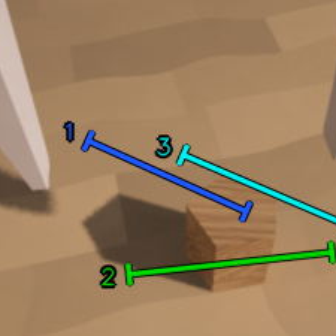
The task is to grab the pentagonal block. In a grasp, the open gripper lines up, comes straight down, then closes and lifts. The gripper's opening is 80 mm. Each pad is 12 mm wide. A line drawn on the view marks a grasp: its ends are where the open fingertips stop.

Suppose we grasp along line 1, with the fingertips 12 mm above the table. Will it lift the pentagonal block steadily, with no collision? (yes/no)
no
